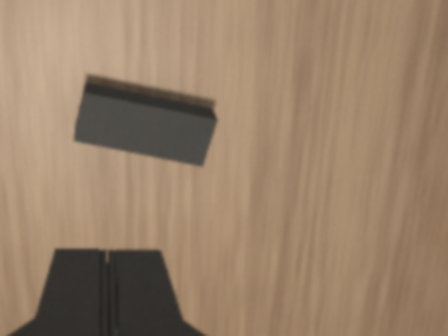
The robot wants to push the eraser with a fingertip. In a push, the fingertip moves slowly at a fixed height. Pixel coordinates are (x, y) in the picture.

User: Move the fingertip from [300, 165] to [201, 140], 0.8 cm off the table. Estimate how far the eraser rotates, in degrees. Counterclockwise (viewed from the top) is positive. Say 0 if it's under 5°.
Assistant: 0
